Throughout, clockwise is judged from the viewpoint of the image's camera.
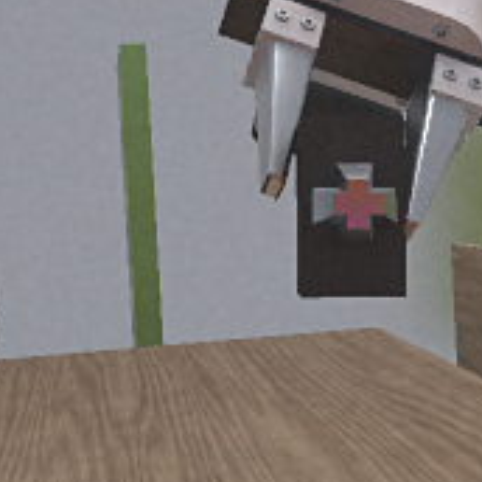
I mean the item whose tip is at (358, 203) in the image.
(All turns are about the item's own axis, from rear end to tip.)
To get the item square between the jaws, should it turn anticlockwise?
no
